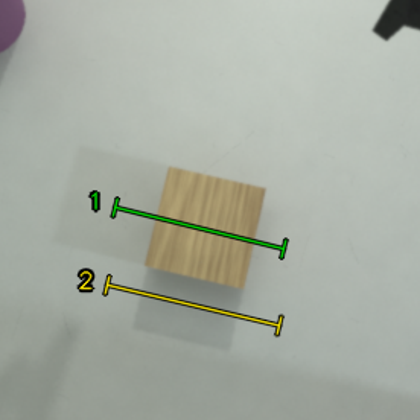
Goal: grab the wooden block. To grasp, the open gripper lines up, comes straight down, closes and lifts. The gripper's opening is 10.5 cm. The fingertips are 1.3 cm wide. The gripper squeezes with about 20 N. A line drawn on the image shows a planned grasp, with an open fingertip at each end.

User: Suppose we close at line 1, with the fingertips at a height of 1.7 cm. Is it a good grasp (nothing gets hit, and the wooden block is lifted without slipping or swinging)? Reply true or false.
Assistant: true
